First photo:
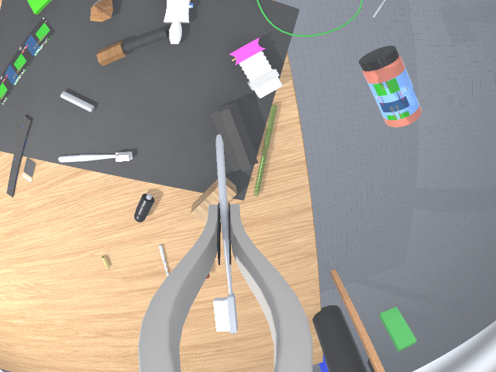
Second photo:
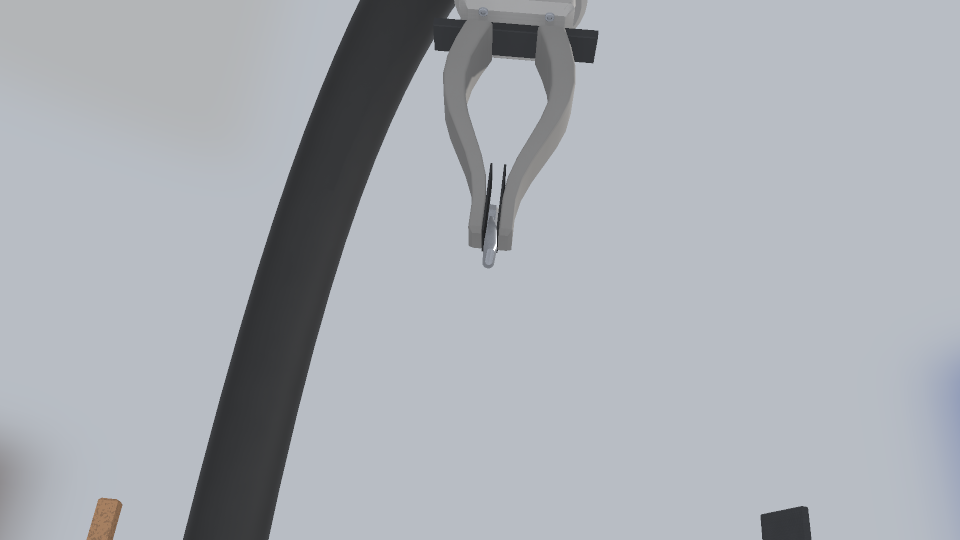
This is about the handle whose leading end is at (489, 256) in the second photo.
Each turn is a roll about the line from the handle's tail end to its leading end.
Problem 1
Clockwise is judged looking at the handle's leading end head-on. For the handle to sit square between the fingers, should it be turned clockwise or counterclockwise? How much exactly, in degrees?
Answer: counterclockwise, 6°
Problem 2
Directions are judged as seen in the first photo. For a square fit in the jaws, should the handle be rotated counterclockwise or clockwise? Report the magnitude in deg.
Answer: clockwise, 6°
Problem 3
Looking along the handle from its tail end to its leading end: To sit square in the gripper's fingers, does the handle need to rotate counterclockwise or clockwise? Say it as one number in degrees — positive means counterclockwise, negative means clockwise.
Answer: -6
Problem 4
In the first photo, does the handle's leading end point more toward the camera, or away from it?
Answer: away
